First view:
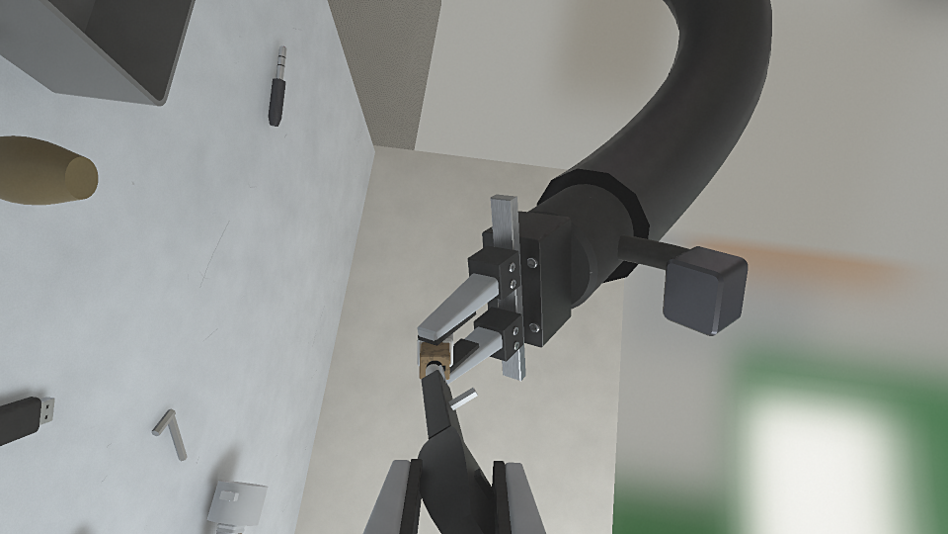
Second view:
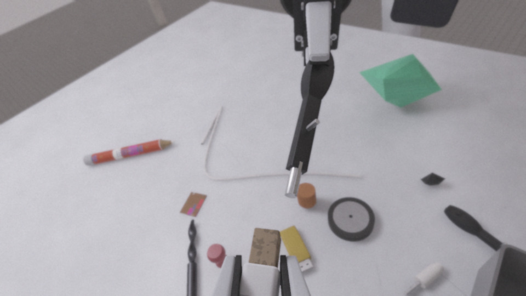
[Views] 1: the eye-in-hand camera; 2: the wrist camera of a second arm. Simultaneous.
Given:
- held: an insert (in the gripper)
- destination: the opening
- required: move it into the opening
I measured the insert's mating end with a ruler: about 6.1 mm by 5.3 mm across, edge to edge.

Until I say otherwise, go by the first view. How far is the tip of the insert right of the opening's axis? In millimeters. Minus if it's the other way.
-0.5
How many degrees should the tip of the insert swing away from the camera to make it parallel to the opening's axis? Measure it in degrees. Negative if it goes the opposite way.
-6
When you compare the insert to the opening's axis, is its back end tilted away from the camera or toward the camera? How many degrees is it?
toward, 6°
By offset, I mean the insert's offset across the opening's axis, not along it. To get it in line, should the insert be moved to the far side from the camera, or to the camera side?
To the far side from the camera, 6.8 mm.
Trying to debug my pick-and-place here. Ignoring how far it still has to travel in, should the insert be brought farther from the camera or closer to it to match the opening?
Farther
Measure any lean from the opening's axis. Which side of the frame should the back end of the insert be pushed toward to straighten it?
Left
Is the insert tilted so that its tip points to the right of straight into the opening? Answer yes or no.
no
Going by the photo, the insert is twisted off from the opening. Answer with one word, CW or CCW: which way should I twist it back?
CW
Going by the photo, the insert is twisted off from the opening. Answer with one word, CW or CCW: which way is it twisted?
CCW
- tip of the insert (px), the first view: [433, 371]
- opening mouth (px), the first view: [434, 368]
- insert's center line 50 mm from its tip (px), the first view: [447, 442]
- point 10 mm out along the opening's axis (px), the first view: [434, 380]
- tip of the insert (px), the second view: [290, 196]
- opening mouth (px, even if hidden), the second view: [268, 233]
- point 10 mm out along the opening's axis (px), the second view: [271, 209]
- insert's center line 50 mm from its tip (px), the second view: [311, 102]
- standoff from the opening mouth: 16.8 mm
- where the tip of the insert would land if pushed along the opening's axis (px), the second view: [285, 235]
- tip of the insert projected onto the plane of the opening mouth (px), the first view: [434, 351]
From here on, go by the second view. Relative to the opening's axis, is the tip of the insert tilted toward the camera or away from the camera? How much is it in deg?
away, 5°
